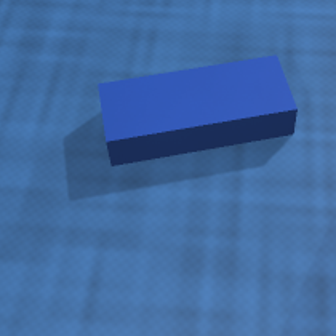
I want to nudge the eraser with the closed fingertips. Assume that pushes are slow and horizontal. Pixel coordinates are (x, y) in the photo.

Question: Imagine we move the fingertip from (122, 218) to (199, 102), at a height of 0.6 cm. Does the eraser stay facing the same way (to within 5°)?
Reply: No.
